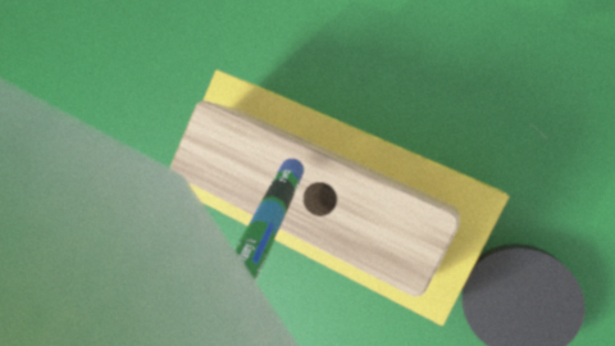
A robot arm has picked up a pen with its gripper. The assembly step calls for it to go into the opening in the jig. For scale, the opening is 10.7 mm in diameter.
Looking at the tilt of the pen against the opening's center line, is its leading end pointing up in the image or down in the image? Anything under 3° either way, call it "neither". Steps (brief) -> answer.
Leading end at (292, 168)
50 mm back along its center line: (259, 235)
If it were straight, that would be at (241, 169)
The difference has a component of 67.0 px down in the image
At about 4.35 px/mm, that's 67.0 / 4.35 = 15.4 mm
Its rear end leans asin(15.4 / 50) = 18° that way, so its leading end points up in the image
Final answer: Up
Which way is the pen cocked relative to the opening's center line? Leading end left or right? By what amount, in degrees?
4° left
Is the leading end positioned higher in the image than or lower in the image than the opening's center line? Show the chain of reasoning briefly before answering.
Leading end at (292, 168), opening at (319, 199)
Gap along the axis ≈ 10.1 mm
Pushed straight in, it lands at (300, 168)
Its miss has a component of 30.4 px up in the image
Scale that way ≈ 3.24 px/mm
Offset = 30.4 / 3.24 = 9.4 mm
Final answer: Higher
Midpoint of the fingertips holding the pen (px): (197, 331)
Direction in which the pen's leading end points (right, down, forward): [0.30, -0.31, 0.90]
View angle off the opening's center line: 12°
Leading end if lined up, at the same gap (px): (313, 200)
